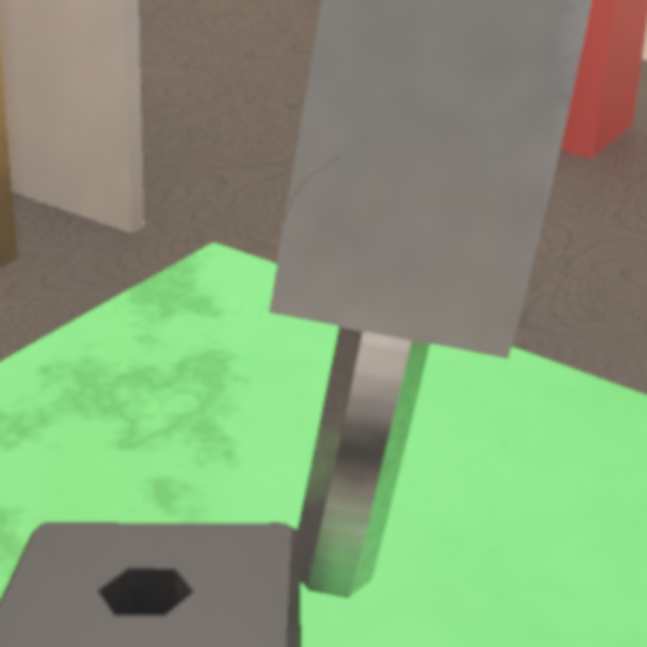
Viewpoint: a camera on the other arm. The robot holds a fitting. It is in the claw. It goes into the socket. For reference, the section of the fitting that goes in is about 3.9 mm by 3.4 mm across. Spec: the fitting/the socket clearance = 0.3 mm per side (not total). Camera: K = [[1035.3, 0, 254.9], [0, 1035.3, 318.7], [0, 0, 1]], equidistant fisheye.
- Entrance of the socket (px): (145,591)
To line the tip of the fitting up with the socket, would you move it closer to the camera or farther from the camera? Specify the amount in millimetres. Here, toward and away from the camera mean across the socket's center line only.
Farther, 0.6 mm
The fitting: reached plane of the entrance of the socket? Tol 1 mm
Yes
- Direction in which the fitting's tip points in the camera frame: [-0.16, 0.92, 0.35]
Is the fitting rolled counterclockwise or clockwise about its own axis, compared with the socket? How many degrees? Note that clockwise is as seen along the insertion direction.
Clockwise, 3.9°
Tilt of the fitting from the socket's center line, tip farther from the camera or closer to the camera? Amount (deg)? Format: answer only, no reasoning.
Farther, 1.6°
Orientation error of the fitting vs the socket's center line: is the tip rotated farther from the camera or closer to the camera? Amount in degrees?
Farther, 1.6°
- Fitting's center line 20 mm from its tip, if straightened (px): (322,142)
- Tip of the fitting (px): (330,575)
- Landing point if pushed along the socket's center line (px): (330,587)
